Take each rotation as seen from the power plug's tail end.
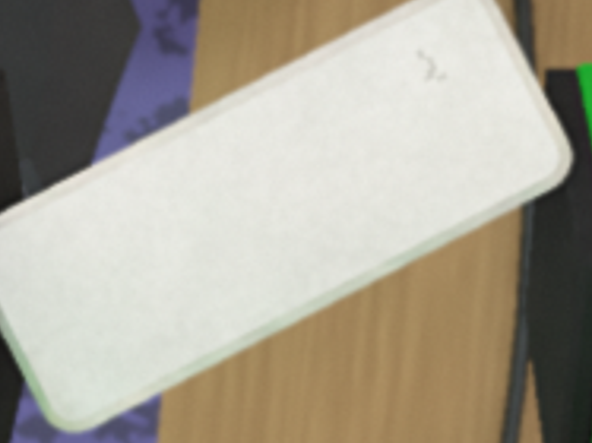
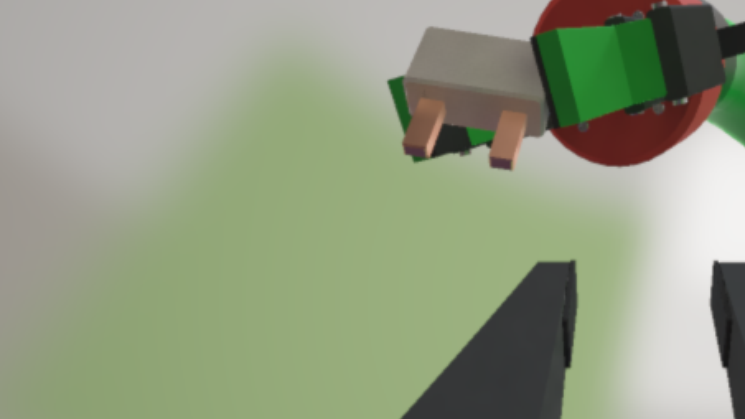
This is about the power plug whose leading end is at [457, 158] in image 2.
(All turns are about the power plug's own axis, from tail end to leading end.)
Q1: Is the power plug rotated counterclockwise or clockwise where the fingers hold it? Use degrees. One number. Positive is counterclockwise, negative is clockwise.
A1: 27
